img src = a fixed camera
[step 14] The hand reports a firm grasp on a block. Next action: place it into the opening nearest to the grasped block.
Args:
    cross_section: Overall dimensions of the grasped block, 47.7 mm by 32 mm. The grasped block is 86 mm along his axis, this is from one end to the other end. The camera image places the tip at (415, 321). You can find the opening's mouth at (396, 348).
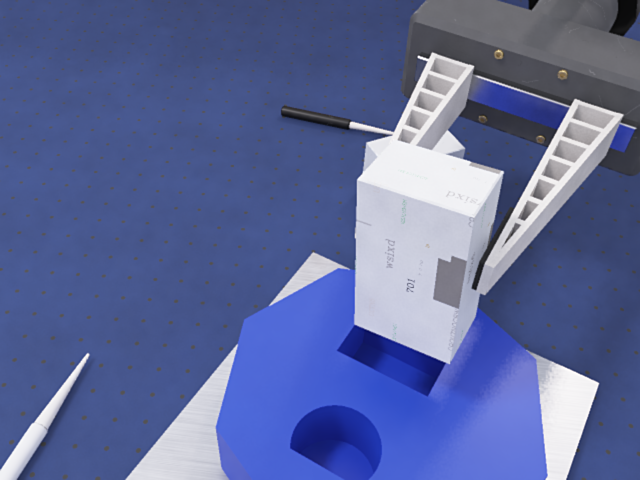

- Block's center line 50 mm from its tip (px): (423, 242)
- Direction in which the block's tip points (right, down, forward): [0.02, 0.75, 0.66]
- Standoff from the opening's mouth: 31.6 mm
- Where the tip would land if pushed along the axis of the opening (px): (406, 359)
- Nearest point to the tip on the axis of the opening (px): (404, 310)

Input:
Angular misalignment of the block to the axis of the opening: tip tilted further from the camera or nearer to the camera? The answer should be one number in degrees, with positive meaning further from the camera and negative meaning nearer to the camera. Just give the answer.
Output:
-4

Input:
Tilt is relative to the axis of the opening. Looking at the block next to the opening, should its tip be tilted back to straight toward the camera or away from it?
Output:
Its tip should be tilted back away from the camera.

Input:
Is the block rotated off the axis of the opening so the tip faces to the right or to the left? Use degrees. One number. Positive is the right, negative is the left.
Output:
5

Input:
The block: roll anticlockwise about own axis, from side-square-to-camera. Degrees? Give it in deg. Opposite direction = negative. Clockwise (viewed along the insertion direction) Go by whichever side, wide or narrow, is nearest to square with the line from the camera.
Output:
-20

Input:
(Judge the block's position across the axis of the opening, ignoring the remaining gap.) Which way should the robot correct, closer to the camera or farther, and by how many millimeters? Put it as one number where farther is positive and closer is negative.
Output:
+5.3 mm

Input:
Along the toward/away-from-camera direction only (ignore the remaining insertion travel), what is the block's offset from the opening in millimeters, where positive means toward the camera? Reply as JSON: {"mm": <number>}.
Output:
{"mm": 5.3}

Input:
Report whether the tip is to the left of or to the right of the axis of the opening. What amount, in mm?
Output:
Right, 6.0 mm

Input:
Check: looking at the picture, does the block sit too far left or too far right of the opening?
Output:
Too far right
